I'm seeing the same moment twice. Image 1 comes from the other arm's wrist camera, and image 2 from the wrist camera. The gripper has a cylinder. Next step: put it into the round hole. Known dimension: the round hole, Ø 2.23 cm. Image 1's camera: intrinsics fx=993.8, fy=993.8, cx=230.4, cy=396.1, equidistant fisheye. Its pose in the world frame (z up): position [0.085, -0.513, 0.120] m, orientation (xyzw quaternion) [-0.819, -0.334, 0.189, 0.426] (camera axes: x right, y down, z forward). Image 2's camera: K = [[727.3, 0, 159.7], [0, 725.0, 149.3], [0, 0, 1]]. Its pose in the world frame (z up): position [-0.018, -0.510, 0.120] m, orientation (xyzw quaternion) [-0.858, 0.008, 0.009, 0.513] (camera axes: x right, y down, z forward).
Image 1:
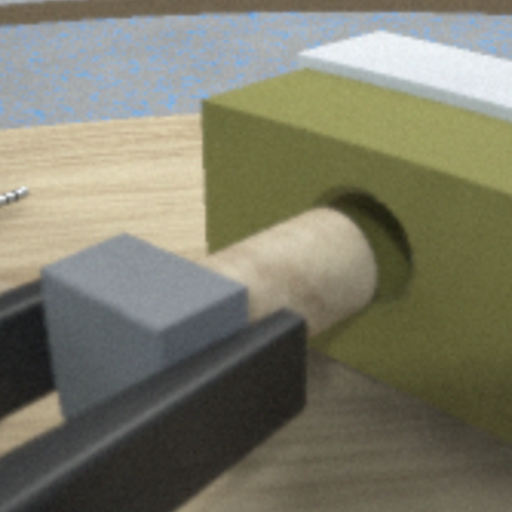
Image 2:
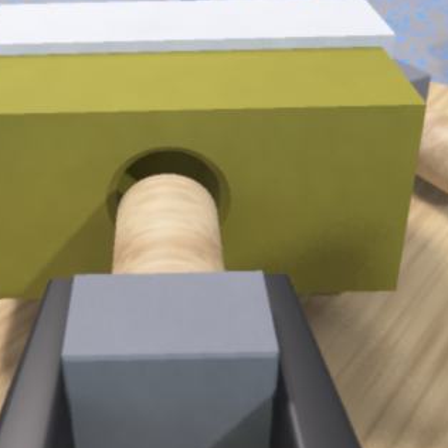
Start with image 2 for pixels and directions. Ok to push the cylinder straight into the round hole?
Yes. It's lined up and straight, so slide it straight in.
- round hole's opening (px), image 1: [358, 252]
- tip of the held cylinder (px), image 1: [332, 261]
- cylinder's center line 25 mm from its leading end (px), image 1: [235, 310]
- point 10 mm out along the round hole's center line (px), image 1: [323, 270]
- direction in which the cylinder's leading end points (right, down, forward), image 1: [0.71, -0.41, 0.57]
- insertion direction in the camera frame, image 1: [0.71, -0.41, 0.57]
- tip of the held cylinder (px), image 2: [167, 217]
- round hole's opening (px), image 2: [168, 201]
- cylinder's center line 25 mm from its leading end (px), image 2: [168, 298]
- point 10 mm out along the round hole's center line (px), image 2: [169, 228]
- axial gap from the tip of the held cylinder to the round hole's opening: 7 mm
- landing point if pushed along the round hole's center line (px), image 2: [166, 198]
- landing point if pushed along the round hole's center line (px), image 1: [356, 249]
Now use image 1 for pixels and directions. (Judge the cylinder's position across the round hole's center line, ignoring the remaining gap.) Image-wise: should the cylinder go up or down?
Down
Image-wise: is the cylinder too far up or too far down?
Too far up
